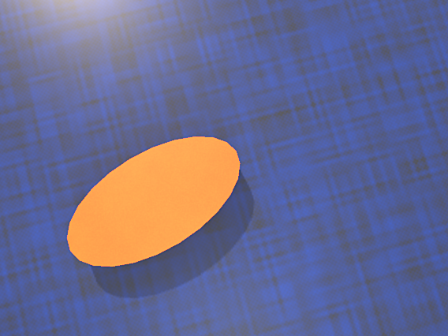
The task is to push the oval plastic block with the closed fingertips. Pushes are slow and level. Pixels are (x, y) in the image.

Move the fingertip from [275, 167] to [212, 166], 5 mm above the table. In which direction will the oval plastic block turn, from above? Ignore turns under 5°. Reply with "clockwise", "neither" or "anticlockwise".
anticlockwise
